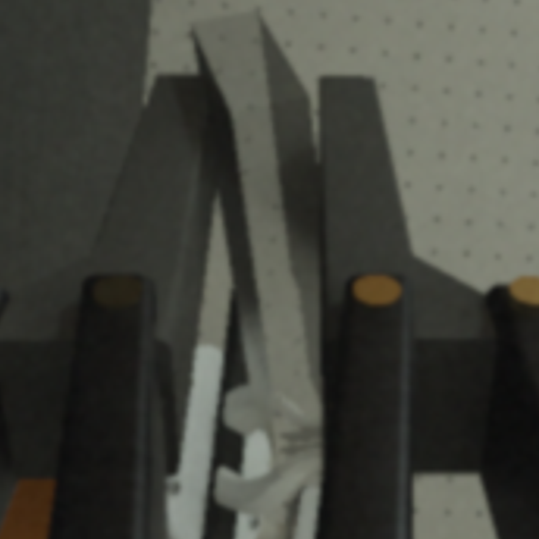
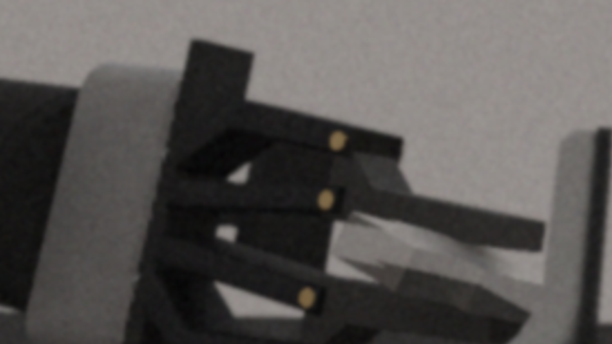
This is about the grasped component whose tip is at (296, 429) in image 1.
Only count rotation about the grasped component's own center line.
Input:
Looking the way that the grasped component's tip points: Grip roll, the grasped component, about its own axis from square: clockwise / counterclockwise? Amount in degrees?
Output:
15 degrees counterclockwise
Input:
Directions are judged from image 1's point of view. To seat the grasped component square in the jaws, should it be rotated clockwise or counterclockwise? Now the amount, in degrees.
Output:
15 degrees clockwise
